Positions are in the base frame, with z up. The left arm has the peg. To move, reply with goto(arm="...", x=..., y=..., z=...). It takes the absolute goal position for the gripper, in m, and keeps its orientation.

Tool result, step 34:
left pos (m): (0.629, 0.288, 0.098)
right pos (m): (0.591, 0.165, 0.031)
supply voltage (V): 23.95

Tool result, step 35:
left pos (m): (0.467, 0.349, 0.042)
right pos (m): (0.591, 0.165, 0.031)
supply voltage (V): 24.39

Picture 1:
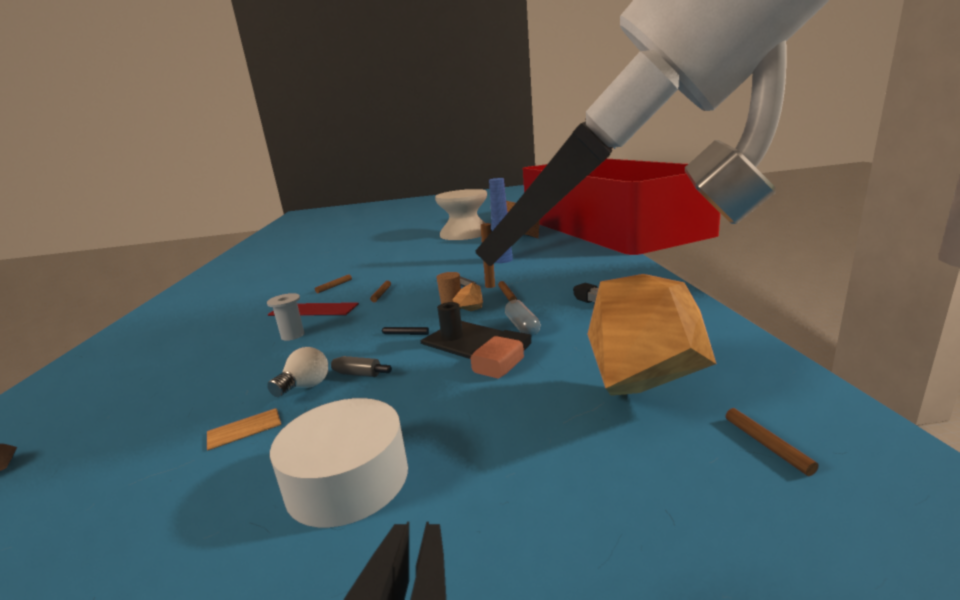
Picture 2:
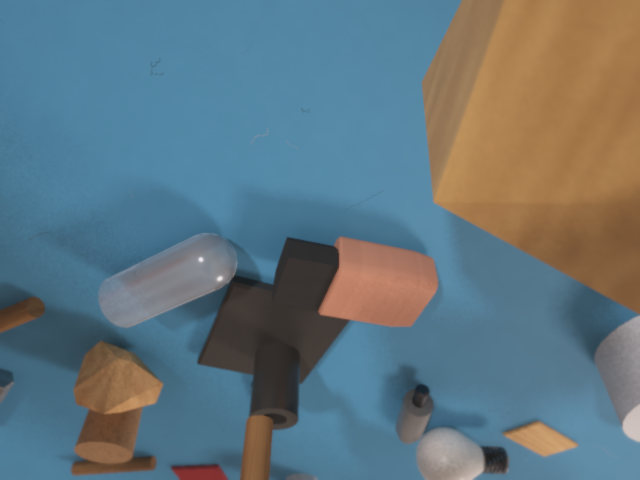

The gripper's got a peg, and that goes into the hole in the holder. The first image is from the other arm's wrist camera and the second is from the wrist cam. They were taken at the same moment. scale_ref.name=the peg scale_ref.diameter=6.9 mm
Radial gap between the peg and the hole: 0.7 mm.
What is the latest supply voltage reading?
24.39 V

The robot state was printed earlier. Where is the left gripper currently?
(0.467, 0.349, 0.042)
